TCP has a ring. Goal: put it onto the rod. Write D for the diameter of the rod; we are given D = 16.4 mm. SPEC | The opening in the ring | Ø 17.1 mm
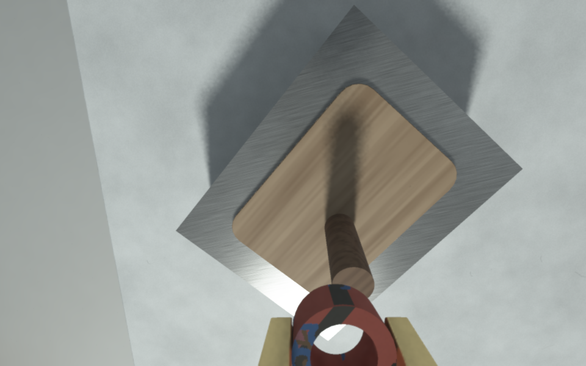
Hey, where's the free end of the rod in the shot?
(353, 285)
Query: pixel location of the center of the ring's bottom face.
(335, 326)
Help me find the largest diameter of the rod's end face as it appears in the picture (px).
43 px
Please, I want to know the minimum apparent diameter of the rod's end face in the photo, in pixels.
36 px
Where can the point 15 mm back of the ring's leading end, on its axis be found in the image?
(342, 354)
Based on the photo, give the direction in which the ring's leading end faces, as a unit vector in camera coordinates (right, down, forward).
[0.02, -0.01, 1.00]
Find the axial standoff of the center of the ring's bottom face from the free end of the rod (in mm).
24.9 mm
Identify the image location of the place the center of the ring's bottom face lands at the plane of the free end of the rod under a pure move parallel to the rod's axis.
(329, 278)
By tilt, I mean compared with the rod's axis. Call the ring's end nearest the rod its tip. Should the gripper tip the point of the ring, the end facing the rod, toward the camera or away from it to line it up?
Toward the camera
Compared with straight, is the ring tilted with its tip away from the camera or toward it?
It's tilted with its tip away from the camera.
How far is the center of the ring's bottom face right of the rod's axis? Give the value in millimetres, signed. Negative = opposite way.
-8.4
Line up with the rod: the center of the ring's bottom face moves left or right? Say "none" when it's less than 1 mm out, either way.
Right
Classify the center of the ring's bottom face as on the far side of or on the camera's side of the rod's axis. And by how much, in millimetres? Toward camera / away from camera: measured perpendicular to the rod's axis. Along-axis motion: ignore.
Camera's side, 4.8 mm
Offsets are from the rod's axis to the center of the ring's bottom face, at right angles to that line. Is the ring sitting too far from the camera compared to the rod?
No
